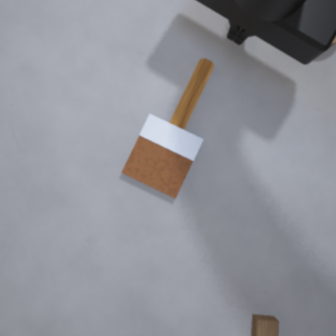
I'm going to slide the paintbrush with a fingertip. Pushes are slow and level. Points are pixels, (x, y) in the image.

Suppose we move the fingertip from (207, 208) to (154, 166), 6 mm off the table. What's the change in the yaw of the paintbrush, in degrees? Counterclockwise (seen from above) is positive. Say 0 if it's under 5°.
-24
